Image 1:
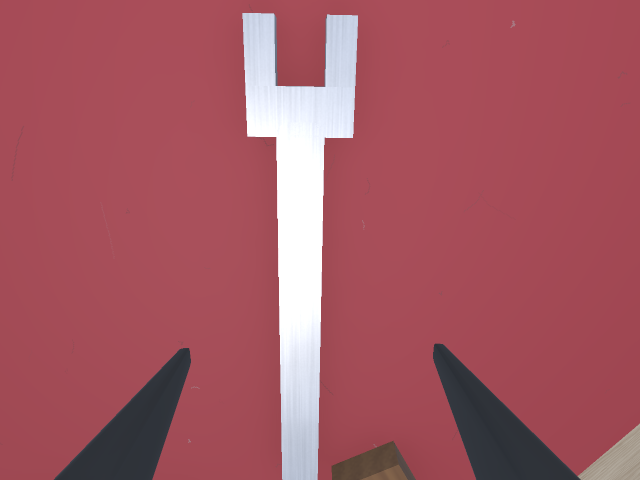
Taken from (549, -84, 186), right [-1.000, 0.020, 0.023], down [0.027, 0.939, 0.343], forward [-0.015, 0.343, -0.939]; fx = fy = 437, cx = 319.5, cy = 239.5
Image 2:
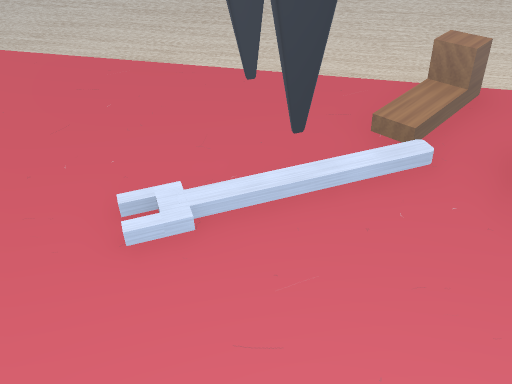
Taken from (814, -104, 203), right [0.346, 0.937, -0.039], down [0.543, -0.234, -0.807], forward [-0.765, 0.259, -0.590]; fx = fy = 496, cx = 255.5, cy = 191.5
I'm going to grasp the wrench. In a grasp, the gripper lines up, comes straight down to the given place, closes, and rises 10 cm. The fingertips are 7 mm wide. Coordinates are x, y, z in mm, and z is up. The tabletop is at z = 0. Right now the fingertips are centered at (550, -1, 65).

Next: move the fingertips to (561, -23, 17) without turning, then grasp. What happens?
The fingers miss it, and close on air.

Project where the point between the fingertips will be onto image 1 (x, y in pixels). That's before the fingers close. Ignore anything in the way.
(283, 239)

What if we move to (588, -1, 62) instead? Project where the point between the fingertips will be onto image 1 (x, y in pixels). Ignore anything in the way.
(197, 351)

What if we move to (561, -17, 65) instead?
(274, 312)

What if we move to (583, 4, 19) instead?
(233, 301)
